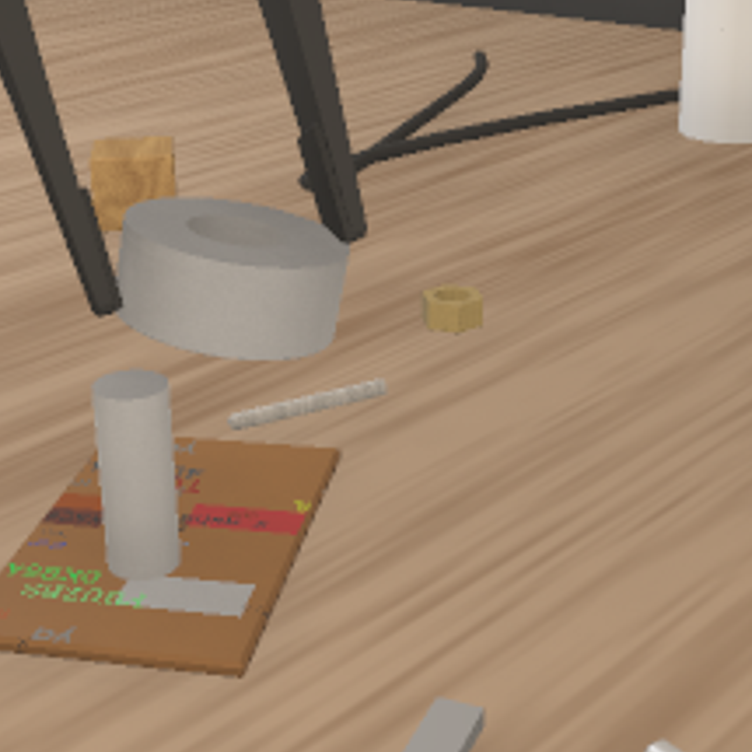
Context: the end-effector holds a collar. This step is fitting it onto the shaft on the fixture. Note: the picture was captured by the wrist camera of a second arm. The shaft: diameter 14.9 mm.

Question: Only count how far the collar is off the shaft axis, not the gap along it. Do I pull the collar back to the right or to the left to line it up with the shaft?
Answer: left

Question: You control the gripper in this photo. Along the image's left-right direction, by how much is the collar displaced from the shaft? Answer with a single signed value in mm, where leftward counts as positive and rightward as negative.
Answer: -19.3 mm

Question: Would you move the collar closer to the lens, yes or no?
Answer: Yes

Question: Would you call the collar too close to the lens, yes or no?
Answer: No

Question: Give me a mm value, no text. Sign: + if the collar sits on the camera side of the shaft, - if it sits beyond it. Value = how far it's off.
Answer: -13.9

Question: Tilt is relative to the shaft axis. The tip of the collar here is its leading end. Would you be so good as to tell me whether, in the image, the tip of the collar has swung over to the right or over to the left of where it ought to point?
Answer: It has swung 11° over to the left.

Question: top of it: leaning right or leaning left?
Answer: right

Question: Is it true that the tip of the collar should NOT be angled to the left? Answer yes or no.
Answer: yes
